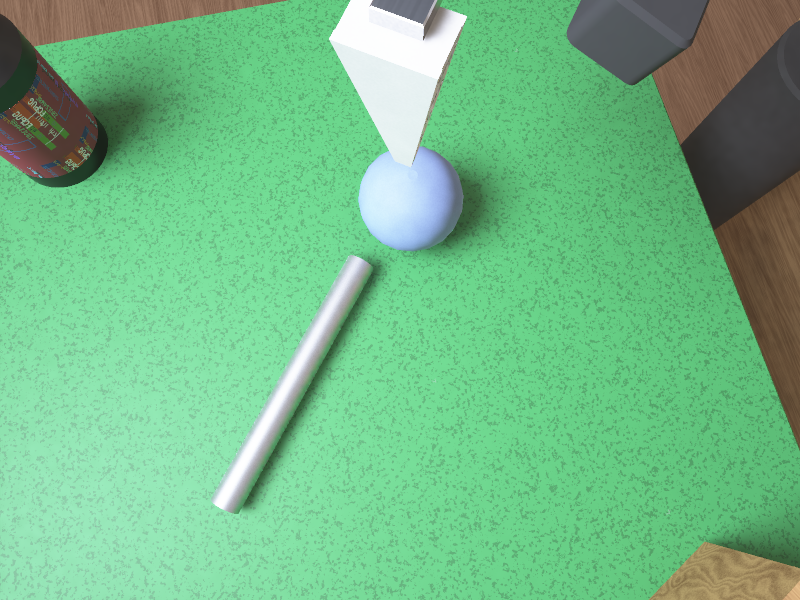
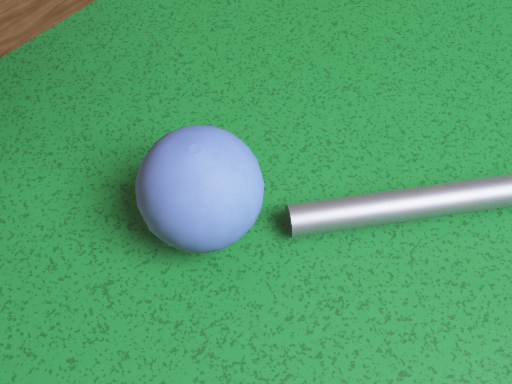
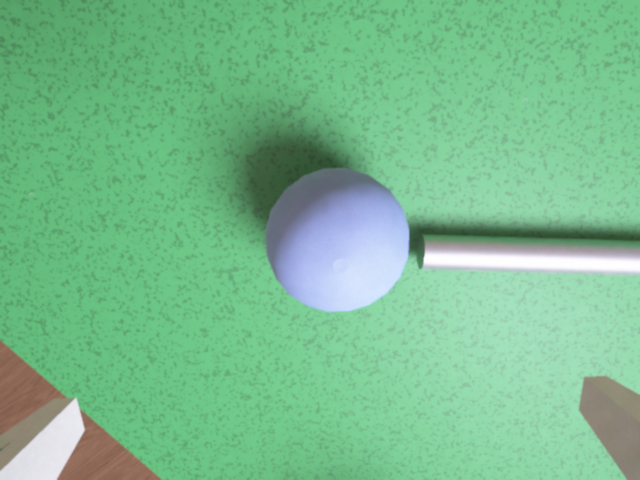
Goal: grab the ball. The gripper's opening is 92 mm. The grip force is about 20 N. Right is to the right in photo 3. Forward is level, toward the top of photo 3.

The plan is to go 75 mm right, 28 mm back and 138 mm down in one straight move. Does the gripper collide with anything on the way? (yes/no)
yes
